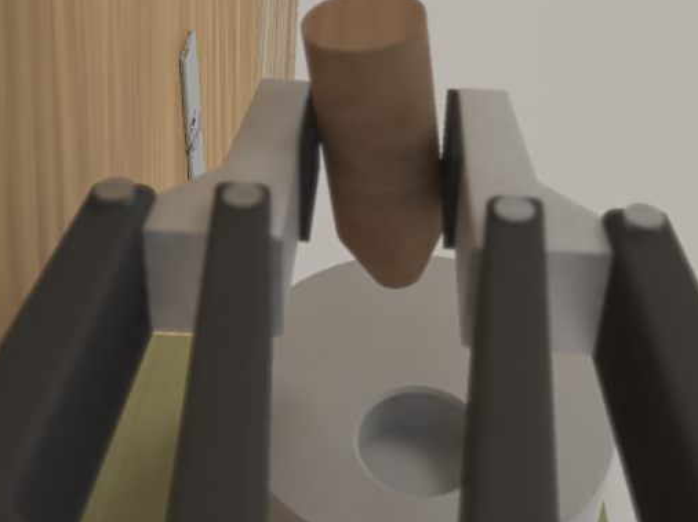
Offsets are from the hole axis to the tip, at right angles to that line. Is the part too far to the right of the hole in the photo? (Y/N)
N
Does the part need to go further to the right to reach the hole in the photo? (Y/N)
Y
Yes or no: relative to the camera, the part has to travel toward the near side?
Yes
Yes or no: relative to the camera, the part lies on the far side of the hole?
Yes
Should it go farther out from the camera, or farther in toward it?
Farther in toward the camera, 12 mm.
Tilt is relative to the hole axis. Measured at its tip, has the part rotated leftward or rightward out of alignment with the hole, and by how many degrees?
Rightward, 9°
